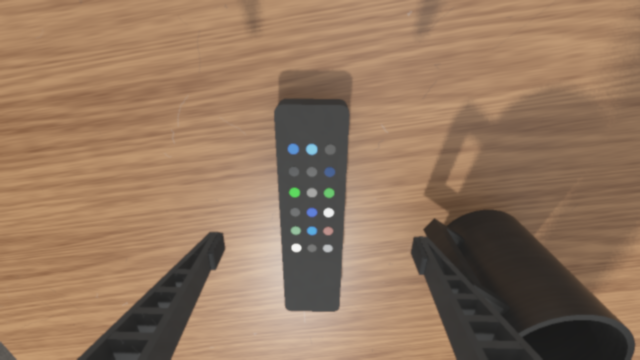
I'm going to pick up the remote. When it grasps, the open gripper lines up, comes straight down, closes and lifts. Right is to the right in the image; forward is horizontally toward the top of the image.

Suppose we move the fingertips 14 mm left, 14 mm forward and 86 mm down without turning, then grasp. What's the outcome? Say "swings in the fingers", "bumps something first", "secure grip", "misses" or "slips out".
secure grip

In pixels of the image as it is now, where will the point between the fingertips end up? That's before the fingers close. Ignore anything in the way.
(299, 148)

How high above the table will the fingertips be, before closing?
7 mm

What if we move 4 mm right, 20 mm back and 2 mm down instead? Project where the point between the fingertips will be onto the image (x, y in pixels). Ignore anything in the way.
(325, 273)

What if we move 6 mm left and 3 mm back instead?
(305, 247)

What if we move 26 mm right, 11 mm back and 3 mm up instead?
(374, 265)

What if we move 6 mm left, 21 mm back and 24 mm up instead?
(302, 318)

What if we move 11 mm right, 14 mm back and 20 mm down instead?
(338, 240)

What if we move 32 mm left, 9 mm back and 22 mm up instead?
(240, 294)

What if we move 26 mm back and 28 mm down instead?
(319, 248)
